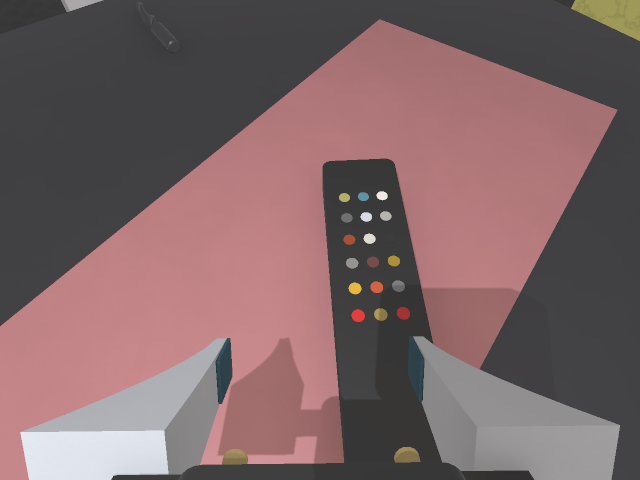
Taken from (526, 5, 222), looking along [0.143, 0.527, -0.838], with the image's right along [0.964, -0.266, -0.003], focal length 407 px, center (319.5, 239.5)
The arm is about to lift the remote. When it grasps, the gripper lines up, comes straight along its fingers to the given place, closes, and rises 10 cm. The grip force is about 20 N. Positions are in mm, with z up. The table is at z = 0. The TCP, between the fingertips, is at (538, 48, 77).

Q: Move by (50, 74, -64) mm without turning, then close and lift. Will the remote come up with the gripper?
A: Yes.

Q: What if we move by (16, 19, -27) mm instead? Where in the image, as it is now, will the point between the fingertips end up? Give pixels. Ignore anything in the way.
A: (344, 323)

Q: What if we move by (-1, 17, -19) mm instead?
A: (307, 331)

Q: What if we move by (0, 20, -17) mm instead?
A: (307, 321)

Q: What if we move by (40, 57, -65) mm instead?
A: (360, 277)
